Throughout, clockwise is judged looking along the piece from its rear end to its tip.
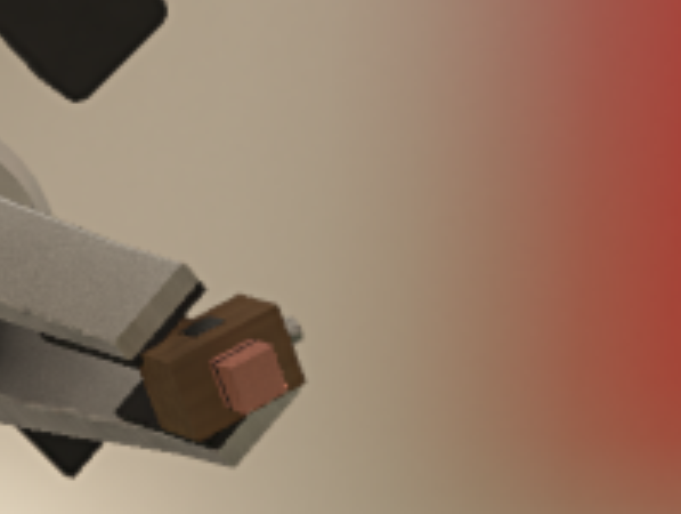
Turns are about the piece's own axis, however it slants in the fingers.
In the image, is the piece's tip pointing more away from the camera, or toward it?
Toward

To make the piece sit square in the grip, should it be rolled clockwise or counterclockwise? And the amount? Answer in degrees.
Clockwise, 22°

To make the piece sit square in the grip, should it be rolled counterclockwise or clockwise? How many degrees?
Clockwise, 22°
